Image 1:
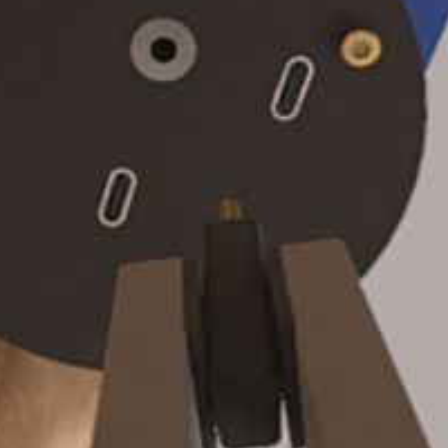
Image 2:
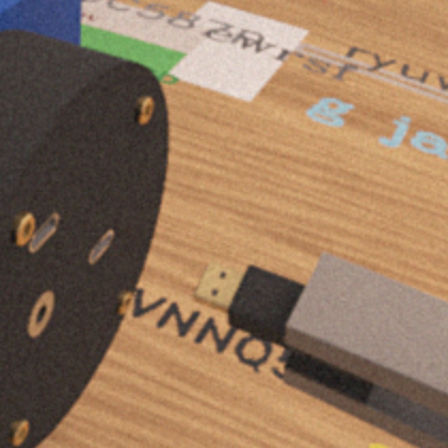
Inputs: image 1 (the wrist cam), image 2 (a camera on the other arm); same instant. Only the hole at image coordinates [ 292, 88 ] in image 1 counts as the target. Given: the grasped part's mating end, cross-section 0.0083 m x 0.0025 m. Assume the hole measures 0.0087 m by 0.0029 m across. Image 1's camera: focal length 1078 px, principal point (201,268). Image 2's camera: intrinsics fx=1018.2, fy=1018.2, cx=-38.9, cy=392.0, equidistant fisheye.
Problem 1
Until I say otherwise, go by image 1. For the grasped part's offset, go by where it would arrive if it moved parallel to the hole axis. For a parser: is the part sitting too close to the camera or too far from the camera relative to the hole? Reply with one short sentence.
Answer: It is too far from the camera.
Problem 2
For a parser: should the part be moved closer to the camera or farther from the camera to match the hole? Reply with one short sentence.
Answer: It should be moved closer to the camera.
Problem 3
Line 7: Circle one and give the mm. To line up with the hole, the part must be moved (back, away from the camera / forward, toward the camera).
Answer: Forward, toward the camera, 6 mm
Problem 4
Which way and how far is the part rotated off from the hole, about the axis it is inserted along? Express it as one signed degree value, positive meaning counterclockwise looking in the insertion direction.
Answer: +24.6°
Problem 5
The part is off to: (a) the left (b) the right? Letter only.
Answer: a
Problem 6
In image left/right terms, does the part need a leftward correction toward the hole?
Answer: No
